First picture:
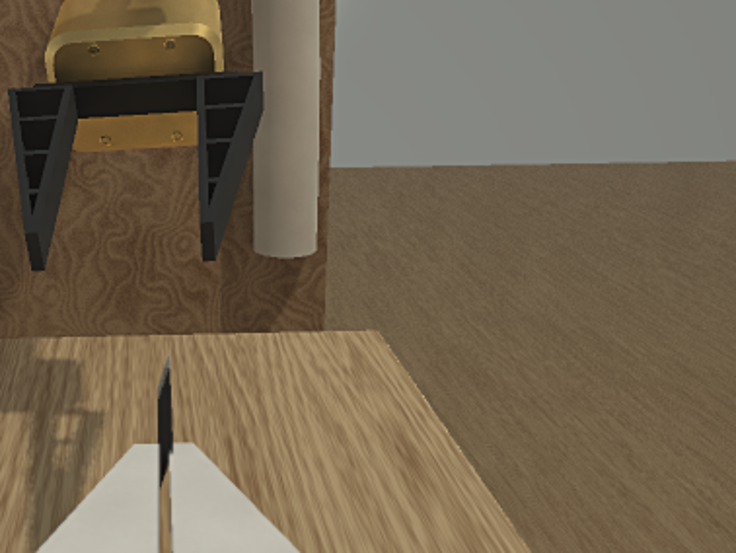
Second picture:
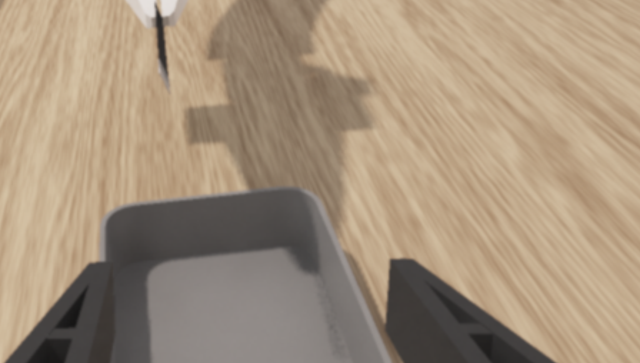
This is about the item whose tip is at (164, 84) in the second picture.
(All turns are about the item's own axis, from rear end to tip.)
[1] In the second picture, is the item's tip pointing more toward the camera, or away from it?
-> Toward
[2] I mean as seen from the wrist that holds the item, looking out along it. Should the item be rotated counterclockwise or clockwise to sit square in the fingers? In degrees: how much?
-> Counterclockwise, 19°
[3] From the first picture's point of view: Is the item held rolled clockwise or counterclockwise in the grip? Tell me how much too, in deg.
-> Clockwise, 19°
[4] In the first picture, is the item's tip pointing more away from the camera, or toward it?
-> Away
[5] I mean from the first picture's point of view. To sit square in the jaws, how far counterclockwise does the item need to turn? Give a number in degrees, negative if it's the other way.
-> 19
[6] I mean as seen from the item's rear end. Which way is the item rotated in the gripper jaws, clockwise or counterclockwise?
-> Clockwise
